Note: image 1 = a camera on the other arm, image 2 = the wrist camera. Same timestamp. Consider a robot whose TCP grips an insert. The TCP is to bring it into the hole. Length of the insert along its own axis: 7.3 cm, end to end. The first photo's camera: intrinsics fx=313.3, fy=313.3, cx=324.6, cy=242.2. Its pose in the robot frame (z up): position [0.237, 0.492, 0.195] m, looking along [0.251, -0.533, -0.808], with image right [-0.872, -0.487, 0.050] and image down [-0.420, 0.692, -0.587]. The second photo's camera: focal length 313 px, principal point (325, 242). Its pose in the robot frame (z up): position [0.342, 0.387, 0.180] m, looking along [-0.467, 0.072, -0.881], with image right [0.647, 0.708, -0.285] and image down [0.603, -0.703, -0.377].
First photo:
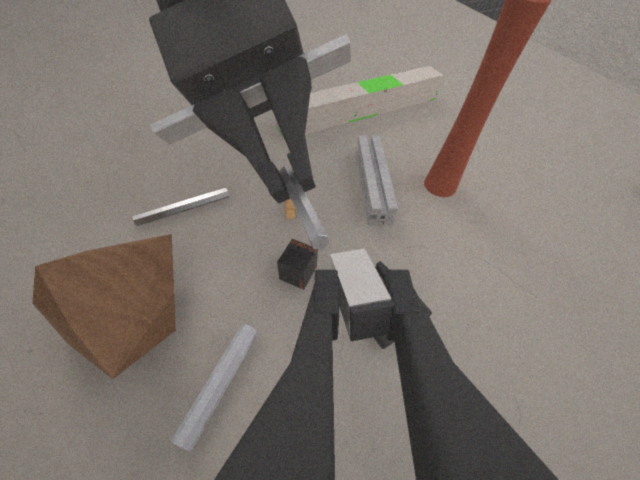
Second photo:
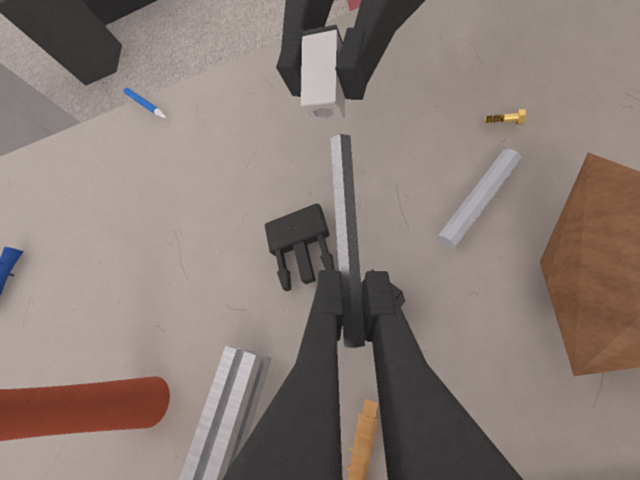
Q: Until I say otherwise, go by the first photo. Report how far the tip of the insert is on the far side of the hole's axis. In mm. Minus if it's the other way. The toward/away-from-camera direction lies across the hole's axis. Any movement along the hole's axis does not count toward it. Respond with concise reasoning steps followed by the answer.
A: The first photo: leading end at (320, 242), hole at (347, 265)
The second photo: leading end at (340, 138), hole at (323, 113)
Let g be the gap along the axis, d the offset away from the first photo's camera, and s the offset to the right in the first photo
s ≈ -6.6 mm
In the first photo it looks 12.6 mm out along the axis: 0.67 g - 0.74 d - 0.03 s = 12.6
In the second photo it looks 8.2 mm out along the axis: 0.9 g + 0.43 d + 0.02 s = 8.2
Solving: g = 12.1 mm, d = -5.8 mm
Final answer: -5.8
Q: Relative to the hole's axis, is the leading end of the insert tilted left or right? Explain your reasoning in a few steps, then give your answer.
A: Leading end at (320, 242)
50 mm back along its center line: (294, 188)
If it were straight, that would be at (302, 189)
The difference has a component of 7.2 px left
At about 1.89 px/mm, that's 7.2 / 1.89 = 3.8 mm
Its tail end leans asin(3.8 / 50) = 4° that way, so its leading end points right
Final answer: right
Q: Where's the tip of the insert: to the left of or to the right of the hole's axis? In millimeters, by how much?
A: left, 6.6 mm
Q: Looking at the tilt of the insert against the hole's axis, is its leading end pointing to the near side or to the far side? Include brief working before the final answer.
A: Leading end at (320, 242)
50 mm back along its center line: (294, 188)
If it were straight, that would be at (302, 189)
The difference has a component of 3.7 px to the near side
At about 1.73 px/mm, that's 3.7 / 1.73 = 2.1 mm
Its tail end leans asin(2.1 / 50) = 2° that way, so its leading end points to the far side
Final answer: far side
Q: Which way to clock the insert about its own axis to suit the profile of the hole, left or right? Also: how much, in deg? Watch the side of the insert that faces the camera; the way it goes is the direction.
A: right, 10 degrees
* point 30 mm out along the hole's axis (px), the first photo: (330, 225)
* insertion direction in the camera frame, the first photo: [0.20, 0.56, -0.80]
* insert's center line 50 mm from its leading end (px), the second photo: (350, 276)
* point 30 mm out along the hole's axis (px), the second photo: (322, 190)
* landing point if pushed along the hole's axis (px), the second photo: (341, 105)
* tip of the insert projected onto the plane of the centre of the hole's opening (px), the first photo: (326, 260)
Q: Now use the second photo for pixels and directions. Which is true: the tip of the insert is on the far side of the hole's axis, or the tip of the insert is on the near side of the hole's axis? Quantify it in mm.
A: near side, 5.9 mm
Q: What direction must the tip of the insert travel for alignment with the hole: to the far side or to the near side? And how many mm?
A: far side, 5.9 mm
